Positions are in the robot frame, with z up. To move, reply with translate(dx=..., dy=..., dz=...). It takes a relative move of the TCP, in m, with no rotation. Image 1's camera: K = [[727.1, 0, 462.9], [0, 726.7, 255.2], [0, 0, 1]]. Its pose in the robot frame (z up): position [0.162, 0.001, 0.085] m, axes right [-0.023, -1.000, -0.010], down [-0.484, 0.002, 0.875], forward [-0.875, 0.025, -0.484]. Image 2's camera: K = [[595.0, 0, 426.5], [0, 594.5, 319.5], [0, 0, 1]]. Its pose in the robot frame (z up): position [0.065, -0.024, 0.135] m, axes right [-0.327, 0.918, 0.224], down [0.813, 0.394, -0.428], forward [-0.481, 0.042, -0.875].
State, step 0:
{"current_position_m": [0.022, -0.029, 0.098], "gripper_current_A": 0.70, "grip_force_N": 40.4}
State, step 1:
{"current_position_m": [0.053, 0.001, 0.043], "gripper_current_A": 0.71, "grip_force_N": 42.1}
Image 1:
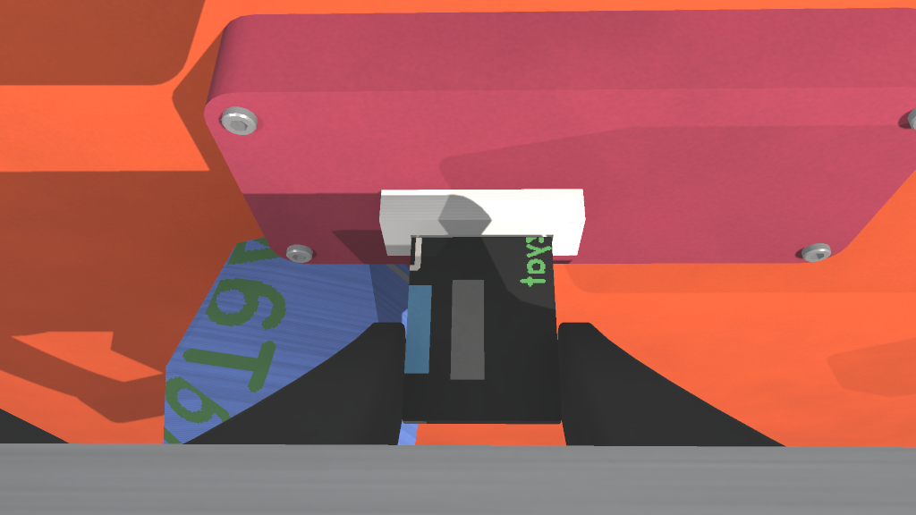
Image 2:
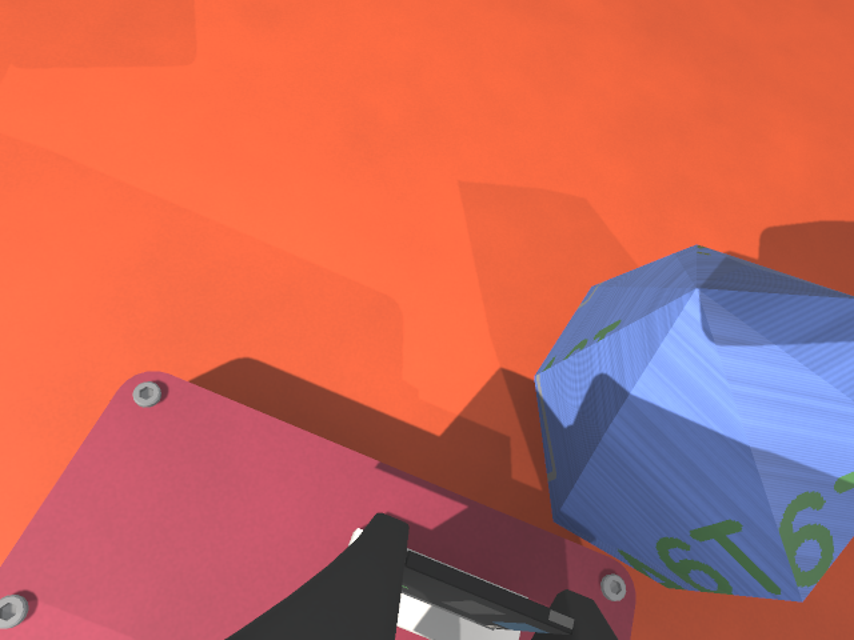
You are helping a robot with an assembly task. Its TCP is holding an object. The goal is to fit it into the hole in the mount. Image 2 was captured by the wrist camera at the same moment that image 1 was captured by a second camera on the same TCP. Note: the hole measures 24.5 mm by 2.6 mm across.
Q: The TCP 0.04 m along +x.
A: translate(dx=0.040, dy=0.000, dz=0.000)
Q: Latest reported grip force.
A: 42.1 N
